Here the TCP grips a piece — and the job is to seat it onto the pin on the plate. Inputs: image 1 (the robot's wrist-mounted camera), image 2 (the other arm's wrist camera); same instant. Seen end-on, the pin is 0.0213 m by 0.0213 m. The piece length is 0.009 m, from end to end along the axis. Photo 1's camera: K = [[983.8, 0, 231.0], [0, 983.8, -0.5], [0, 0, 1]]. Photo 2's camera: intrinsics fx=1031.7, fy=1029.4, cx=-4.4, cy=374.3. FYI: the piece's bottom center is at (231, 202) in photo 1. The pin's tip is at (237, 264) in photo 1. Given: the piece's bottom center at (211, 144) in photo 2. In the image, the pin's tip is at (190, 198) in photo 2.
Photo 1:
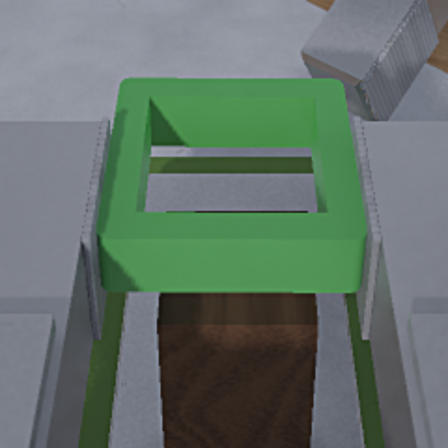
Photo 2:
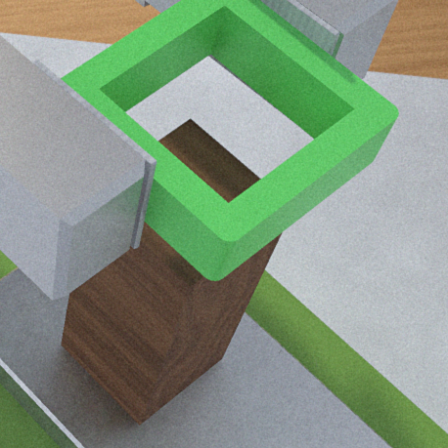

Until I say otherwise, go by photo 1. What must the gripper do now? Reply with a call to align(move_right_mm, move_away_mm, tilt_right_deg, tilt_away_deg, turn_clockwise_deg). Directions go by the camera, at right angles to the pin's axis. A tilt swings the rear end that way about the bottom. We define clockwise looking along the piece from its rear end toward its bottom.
align(0.9, -0.1, 0, 0, 0)
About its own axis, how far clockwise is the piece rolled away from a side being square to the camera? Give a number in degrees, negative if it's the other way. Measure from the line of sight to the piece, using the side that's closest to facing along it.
0
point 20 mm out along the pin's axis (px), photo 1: (237, 154)
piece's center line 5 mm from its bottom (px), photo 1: (231, 174)
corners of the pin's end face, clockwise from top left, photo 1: (165, 211), (307, 211), (318, 324), (156, 324)
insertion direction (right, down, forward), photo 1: [0.00, 0.86, 0.52]
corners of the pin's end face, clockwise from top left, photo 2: (86, 190), (190, 118), (294, 207), (190, 287)
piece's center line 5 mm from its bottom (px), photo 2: (219, 120)
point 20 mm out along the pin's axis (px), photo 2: (220, 104)
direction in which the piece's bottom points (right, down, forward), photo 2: [-0.02, 0.45, 0.90]
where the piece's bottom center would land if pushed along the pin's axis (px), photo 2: (195, 196)
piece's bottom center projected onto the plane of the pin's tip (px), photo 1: (231, 263)
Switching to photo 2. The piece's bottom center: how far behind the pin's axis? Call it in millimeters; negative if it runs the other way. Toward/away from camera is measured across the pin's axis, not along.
0.7
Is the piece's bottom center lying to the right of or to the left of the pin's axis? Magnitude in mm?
right, 0.5 mm
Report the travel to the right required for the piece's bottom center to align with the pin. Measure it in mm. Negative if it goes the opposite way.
-0.5
